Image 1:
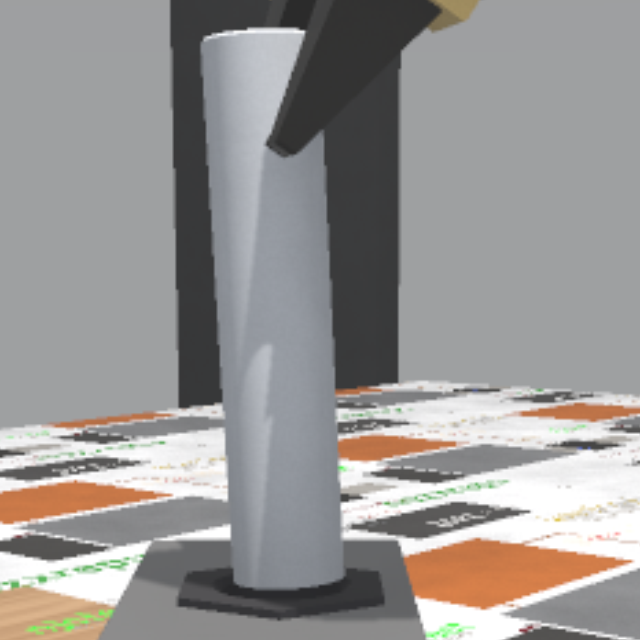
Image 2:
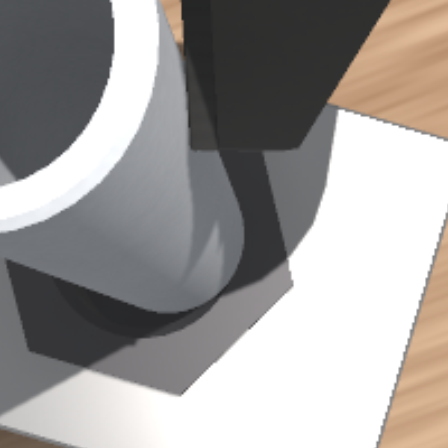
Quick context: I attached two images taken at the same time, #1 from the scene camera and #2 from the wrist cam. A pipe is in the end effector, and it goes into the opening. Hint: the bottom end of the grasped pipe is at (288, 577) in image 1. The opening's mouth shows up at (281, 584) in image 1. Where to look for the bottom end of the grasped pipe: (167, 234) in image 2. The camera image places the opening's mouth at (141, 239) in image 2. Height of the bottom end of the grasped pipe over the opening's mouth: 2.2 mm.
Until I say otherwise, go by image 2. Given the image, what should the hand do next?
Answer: Tilt the pipe's top 2° toward the top of the picture, pivoting on its lower end. Move the pipe 4.2 mm to the left. Then push it straight in.
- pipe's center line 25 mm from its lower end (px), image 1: (282, 458)
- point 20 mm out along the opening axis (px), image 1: (281, 490)
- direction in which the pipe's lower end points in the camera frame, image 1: [0.05, 0.98, 0.18]
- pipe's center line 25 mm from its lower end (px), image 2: (145, 213)
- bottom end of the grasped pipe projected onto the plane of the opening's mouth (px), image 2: (168, 237)
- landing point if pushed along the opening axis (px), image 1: (289, 588)
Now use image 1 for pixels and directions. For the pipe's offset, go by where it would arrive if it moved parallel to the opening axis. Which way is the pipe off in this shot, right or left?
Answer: It's off to the right.
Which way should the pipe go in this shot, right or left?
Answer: It should go left.
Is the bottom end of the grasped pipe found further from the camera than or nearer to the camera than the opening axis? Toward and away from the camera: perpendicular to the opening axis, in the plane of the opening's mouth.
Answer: nearer
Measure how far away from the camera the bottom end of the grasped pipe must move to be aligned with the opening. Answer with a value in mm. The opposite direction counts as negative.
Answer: 3.9
